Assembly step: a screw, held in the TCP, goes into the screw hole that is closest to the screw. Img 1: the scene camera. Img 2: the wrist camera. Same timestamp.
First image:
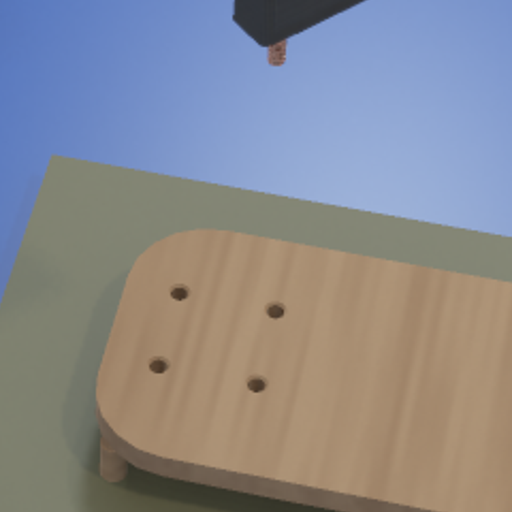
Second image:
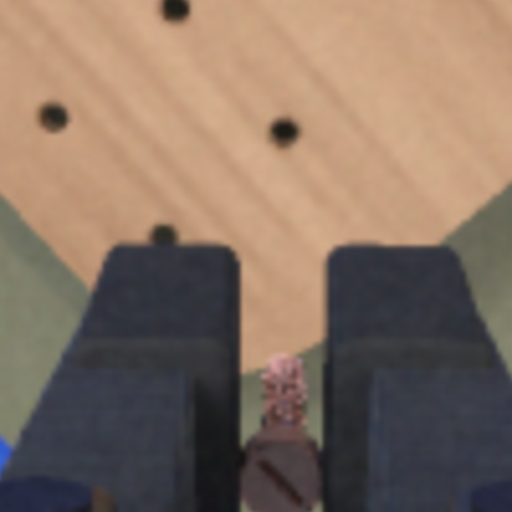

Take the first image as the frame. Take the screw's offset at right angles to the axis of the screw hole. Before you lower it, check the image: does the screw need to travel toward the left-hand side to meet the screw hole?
No
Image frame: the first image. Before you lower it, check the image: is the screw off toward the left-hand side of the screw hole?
Yes
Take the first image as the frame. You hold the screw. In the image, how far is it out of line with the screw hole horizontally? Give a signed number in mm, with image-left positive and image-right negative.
+1.0 mm
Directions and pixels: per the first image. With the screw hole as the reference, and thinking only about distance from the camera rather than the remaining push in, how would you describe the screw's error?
Closer to the camera than the target
